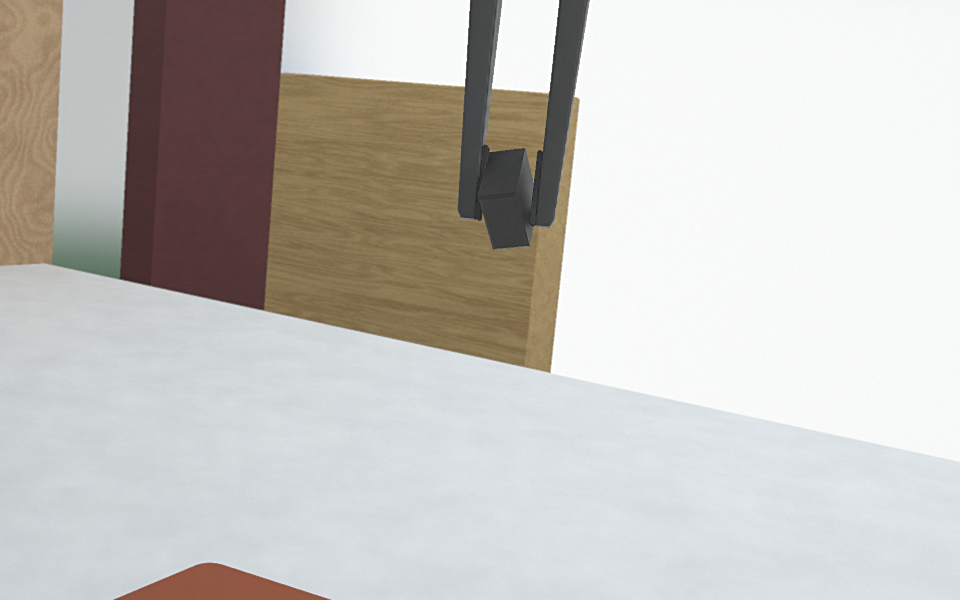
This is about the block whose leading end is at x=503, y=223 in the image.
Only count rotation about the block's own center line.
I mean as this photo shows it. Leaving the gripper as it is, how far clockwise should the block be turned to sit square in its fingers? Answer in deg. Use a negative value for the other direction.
14
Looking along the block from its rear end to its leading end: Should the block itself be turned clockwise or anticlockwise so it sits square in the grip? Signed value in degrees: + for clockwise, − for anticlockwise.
-14
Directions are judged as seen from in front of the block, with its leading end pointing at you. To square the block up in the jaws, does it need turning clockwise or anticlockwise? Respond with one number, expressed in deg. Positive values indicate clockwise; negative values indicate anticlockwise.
14
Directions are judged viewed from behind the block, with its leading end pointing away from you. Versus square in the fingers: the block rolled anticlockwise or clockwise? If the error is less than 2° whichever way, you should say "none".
Clockwise
